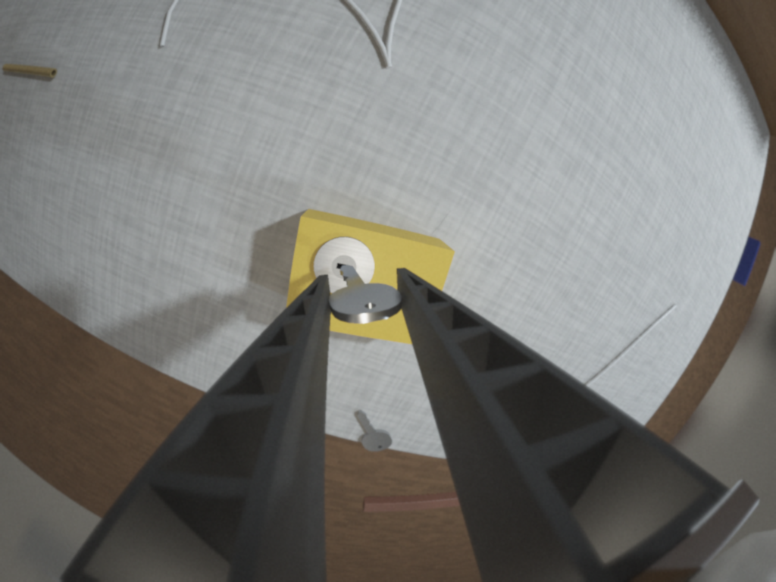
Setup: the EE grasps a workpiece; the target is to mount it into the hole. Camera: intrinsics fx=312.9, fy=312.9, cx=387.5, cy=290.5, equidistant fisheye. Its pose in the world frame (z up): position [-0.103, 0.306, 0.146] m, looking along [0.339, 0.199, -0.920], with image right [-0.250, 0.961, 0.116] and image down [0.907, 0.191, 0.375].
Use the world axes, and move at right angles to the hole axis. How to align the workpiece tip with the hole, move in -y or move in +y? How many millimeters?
0.0 mm
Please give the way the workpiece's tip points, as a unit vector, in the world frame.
[0.04, -0.19, -0.98]
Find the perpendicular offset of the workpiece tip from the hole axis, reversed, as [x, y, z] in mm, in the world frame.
[2.5, 0.0, 0.0]
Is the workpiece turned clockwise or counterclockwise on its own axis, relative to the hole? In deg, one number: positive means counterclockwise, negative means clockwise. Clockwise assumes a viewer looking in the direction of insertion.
17
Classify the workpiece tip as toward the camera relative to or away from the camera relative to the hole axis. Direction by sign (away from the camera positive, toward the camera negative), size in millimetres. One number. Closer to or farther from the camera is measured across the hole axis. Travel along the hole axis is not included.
-2.5
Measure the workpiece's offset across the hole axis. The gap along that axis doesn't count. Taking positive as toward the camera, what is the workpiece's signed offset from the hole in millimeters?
+2.5 mm
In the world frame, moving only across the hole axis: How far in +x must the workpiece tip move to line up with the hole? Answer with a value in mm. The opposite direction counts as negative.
2.5
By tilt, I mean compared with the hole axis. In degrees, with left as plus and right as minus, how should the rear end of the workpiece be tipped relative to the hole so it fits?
+11°
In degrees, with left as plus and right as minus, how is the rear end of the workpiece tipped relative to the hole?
-11°
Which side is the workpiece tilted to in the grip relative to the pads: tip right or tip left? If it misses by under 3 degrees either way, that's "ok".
Left
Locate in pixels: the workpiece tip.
(344, 267)
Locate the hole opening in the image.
(344, 267)
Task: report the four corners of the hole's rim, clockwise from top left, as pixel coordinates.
(337, 262), (352, 265), (350, 271), (336, 268)
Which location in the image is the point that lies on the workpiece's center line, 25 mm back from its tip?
(355, 285)
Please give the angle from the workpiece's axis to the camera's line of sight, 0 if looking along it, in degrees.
21 degrees
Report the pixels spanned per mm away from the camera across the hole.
1.8
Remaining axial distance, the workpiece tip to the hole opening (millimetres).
8.8 mm
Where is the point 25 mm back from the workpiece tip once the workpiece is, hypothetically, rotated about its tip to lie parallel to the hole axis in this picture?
(343, 285)
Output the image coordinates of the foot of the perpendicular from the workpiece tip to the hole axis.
(343, 272)
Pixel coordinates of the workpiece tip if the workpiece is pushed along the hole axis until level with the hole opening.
(345, 262)
